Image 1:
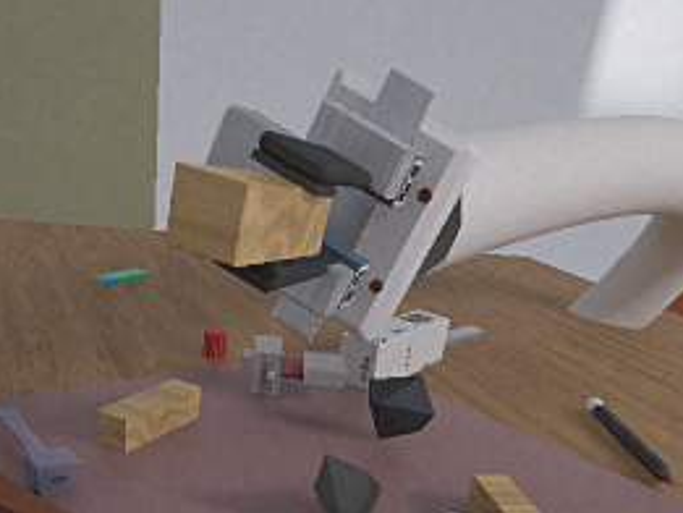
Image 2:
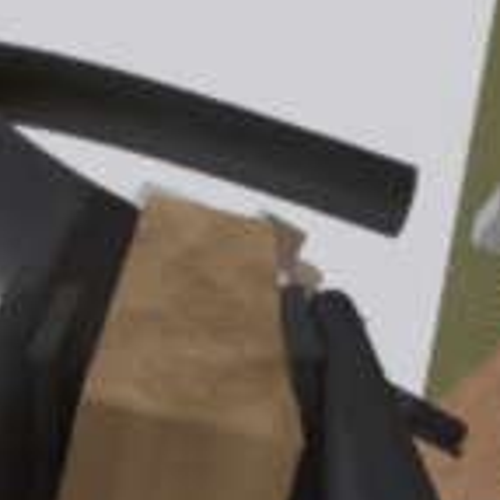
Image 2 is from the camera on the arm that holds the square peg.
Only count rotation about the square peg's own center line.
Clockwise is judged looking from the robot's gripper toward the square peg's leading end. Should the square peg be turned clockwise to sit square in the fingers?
No
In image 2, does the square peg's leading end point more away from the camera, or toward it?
Away
